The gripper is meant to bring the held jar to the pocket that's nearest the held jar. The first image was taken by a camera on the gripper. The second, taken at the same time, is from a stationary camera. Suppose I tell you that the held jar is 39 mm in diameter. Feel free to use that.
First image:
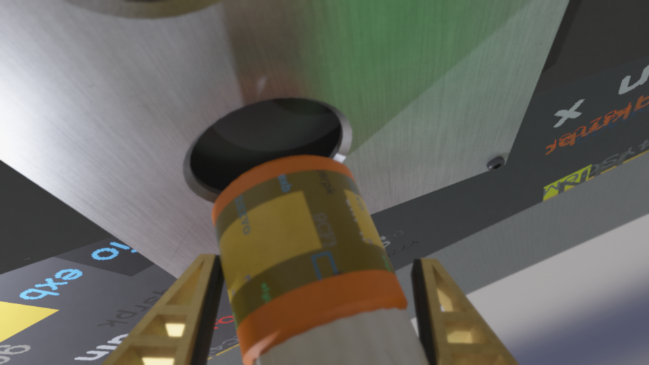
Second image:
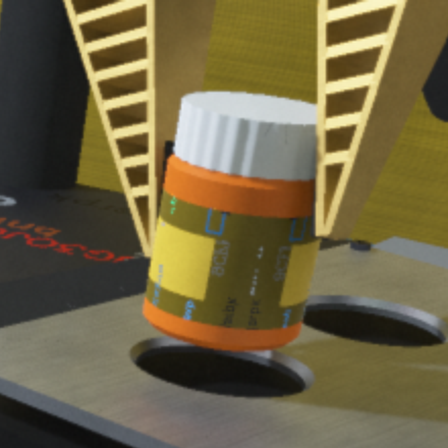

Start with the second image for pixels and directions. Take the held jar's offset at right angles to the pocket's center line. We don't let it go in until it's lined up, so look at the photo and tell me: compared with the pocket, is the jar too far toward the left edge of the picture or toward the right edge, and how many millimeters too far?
Toward the left edge, 2.3 mm

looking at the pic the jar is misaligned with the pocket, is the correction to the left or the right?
to the right

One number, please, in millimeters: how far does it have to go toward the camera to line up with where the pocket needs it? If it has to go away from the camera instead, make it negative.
-3.0 mm
